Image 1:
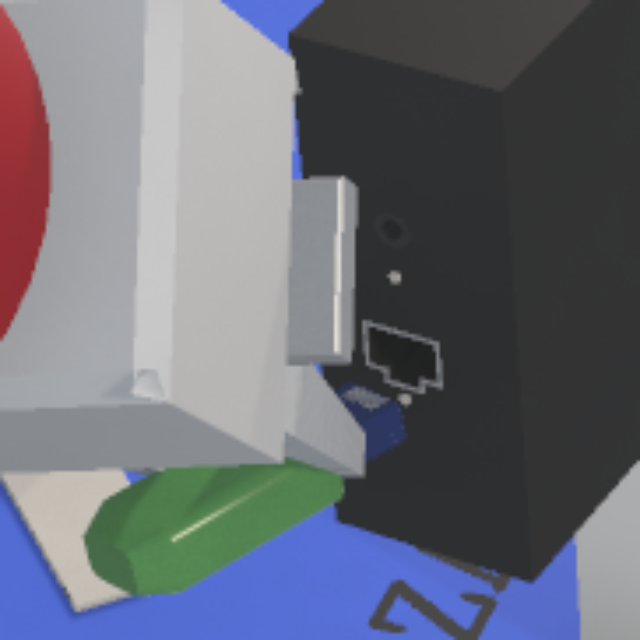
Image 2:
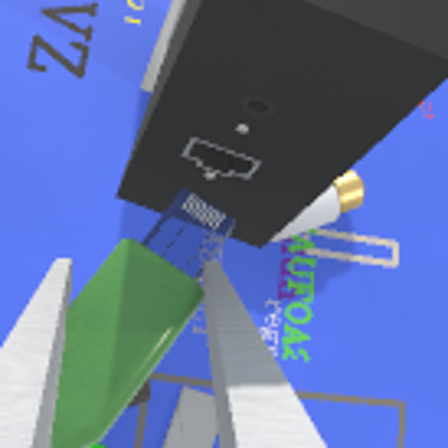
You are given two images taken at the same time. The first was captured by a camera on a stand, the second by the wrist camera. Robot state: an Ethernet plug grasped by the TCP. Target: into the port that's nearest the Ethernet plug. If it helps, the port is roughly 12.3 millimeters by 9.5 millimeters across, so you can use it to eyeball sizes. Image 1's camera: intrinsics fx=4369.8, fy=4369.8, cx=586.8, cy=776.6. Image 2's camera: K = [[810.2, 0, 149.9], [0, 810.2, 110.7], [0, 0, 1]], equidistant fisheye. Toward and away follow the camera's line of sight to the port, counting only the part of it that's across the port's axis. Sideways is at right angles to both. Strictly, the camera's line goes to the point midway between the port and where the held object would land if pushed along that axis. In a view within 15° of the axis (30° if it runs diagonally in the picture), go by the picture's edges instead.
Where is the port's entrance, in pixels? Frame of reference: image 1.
(402, 354)
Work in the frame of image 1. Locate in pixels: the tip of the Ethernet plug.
(379, 409)
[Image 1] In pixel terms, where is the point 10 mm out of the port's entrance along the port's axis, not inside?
(369, 388)
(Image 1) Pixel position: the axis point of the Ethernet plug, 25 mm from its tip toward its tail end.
(255, 481)
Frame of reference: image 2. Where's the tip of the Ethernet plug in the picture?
(207, 210)
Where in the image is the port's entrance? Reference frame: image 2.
(221, 158)
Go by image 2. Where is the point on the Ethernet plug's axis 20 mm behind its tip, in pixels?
(147, 291)
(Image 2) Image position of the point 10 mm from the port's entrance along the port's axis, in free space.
(207, 205)
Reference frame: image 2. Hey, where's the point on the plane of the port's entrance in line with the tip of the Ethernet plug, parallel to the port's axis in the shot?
(220, 168)
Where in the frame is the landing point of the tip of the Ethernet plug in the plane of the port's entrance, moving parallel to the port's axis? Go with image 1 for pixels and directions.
(409, 377)
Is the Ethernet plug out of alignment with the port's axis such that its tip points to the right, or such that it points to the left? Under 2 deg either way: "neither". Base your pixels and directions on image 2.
right
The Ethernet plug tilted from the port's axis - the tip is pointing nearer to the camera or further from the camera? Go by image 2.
further
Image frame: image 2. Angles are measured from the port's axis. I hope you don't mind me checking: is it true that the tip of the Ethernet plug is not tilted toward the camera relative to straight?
Yes
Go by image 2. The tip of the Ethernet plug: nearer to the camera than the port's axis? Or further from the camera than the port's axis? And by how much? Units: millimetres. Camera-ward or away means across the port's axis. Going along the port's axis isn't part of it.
4 mm further
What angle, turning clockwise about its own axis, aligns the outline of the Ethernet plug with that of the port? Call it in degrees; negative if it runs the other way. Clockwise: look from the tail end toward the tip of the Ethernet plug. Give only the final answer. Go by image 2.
9
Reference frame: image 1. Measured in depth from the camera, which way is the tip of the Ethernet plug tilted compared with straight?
Toward the camera
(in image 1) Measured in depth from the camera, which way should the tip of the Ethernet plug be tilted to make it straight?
Away from the camera
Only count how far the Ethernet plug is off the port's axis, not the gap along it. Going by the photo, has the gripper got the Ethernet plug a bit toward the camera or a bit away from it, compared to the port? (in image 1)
A bit away from the camera, 3 mm.
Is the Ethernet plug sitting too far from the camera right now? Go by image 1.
Yes
